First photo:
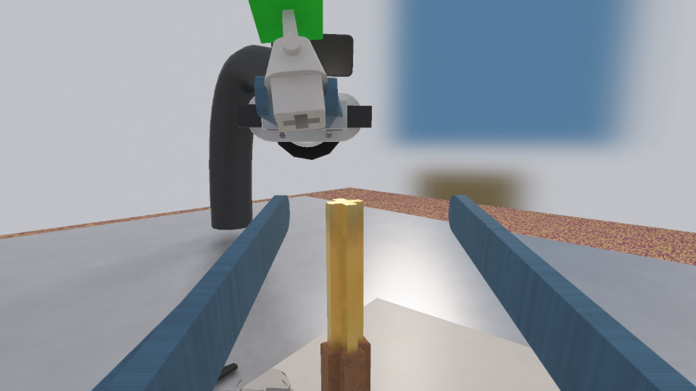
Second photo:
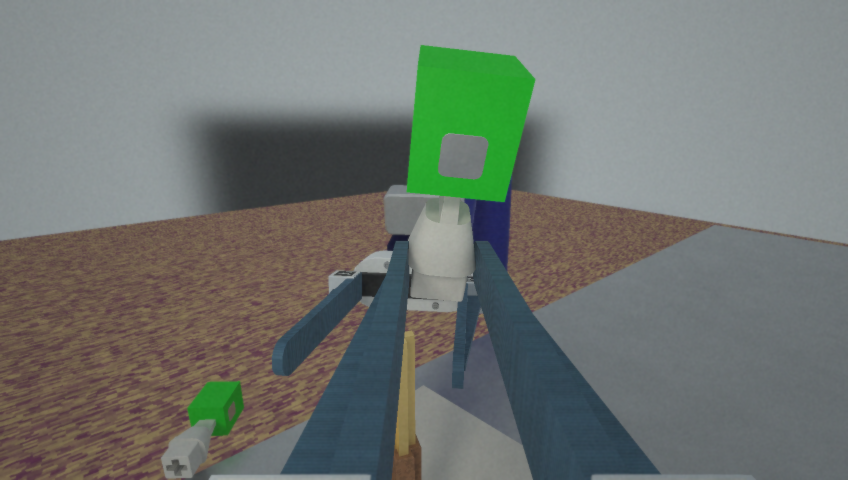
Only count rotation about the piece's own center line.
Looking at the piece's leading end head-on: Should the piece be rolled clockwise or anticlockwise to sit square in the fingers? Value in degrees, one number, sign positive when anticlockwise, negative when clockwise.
-1.0

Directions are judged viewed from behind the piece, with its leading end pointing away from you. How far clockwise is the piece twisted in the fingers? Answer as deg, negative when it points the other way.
1.0

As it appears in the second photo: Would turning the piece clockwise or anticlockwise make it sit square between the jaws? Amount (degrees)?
1.0° anticlockwise
